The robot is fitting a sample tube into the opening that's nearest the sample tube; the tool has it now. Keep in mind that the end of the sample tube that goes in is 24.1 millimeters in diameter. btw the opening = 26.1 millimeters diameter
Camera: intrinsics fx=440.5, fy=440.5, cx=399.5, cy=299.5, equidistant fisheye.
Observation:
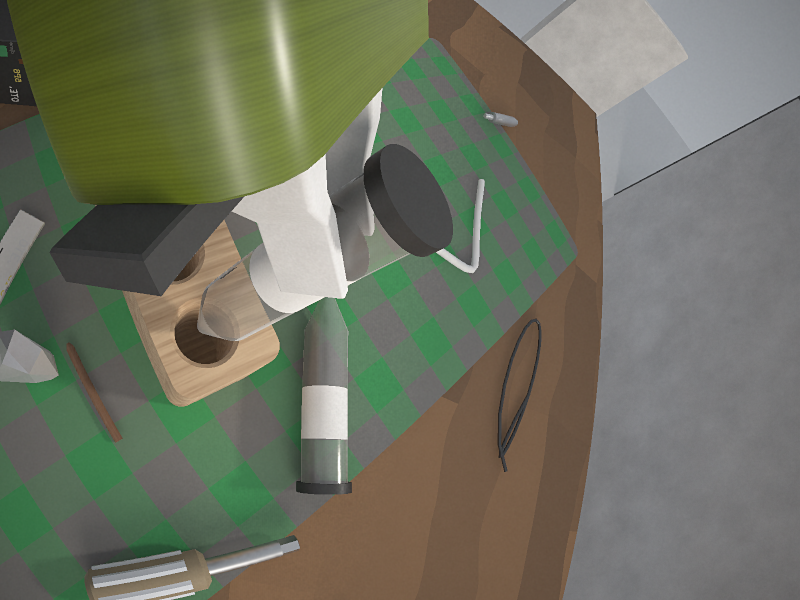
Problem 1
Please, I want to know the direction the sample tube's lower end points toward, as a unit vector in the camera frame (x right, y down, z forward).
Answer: [-0.77, 0.33, 0.54]

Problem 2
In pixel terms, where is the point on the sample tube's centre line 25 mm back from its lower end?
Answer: (234, 306)

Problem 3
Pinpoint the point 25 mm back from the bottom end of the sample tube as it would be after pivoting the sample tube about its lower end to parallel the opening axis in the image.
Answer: (213, 309)

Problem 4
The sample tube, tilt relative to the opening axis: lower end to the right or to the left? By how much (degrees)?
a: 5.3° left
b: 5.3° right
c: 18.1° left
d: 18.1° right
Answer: c

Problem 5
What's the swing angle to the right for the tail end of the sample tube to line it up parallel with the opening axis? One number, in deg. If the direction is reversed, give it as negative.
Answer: -18.1

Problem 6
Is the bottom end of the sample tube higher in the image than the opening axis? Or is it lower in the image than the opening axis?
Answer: higher

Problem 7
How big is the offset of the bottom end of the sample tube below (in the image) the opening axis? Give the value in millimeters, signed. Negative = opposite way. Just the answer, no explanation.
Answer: -1

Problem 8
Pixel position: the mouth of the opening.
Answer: (205, 332)

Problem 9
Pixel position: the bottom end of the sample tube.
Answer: (203, 326)

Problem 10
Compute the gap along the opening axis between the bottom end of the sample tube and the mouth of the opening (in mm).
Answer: 5

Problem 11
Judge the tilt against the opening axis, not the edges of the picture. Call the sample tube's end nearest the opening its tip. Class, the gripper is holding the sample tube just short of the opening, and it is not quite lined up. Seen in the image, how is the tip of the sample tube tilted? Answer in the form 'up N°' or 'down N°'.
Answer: down 7.2°

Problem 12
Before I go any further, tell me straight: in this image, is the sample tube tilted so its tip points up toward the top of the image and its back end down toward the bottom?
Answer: No

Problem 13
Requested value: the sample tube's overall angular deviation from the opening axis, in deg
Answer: 19.5
